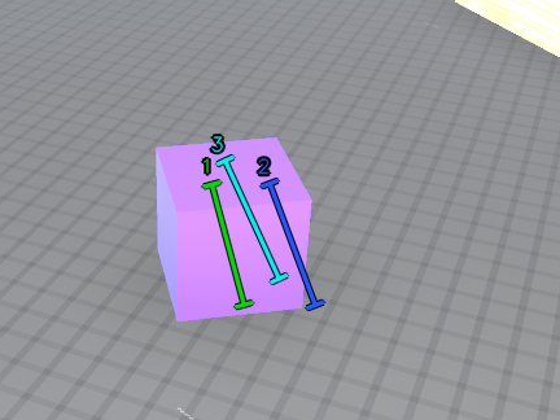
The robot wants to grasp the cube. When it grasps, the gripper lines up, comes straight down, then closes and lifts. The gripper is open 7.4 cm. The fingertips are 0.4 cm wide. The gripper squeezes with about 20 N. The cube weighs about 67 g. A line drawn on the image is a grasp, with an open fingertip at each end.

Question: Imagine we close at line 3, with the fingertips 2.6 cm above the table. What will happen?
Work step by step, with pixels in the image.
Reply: Open fingertips: (225, 160) and (279, 278)
Way in: clear.
The fingers overlap it by 1.6 cm from their tips.
Width at the pads: 4.1 cm
Once gripped, the pads press on it head-on.
Weight: about 67 g
Center of mass: (228, 226), 0.7 cm horizontally from the middle of where it's gripped
The pads can hold that.
Answer: It's held firmly, and lifts cleanly.
